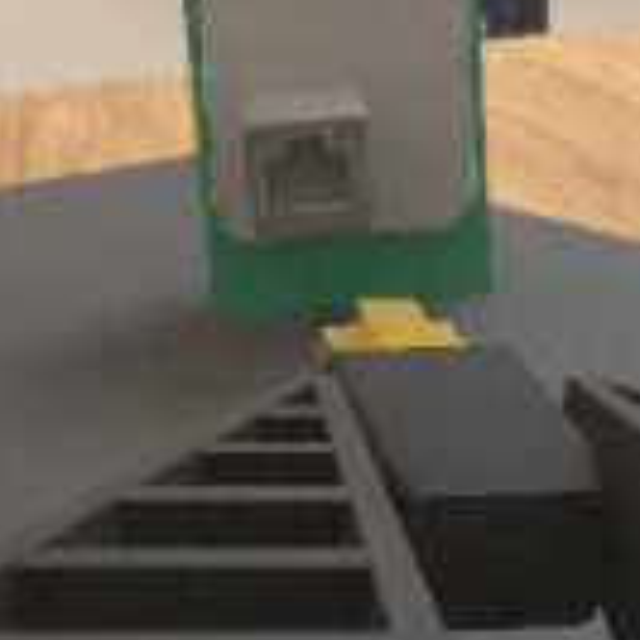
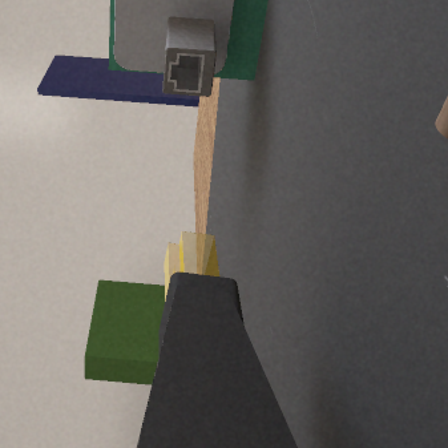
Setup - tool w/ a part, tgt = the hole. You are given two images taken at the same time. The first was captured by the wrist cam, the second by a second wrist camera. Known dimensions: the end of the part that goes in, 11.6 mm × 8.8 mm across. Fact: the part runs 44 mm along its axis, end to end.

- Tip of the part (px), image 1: (384,359)
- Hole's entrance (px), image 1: (309,178)
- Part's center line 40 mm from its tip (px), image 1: (489,536)
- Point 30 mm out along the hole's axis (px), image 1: (319,225)
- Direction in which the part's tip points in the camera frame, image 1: [-0.10, -0.36, 0.93]
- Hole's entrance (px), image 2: (188,73)
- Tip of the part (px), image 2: (192,254)
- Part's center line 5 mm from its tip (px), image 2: (194,270)
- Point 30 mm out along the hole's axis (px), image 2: (188,123)
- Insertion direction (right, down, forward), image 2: [0.07, -0.57, 0.82]
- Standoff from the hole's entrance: 85.4 mm
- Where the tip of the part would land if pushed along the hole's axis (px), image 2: (192,64)
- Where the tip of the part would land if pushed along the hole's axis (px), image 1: (334,181)

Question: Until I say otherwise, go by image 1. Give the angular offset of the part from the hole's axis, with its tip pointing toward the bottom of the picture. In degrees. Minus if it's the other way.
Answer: -1.6

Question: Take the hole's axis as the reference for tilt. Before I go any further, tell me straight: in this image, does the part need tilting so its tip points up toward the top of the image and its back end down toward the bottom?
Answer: No

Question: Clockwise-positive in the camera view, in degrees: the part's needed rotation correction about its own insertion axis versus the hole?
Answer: -5.2°

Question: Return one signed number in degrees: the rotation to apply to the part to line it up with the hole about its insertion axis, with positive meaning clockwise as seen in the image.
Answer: -5.2

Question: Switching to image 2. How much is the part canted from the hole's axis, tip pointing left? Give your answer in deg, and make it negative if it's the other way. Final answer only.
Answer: 2.7
